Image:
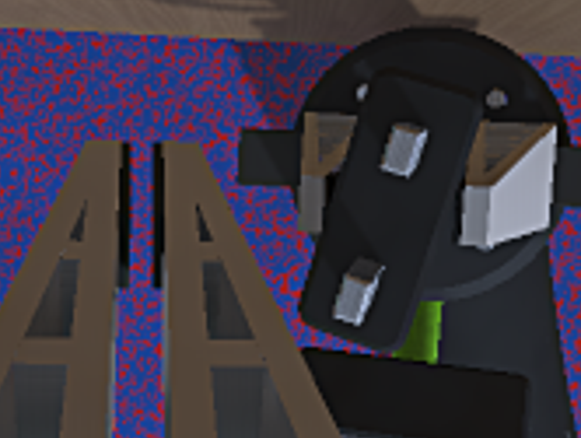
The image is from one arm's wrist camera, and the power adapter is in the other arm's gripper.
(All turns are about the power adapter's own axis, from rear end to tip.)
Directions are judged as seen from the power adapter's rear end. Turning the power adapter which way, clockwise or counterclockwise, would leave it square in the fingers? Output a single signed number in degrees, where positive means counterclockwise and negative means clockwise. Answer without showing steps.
-13.9

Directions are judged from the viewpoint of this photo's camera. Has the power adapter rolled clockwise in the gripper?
Yes

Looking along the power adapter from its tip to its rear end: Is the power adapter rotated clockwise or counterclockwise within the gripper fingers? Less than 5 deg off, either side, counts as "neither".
Clockwise

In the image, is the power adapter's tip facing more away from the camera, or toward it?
Toward

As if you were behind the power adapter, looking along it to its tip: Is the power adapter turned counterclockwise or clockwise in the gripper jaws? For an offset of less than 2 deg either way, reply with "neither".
Counterclockwise
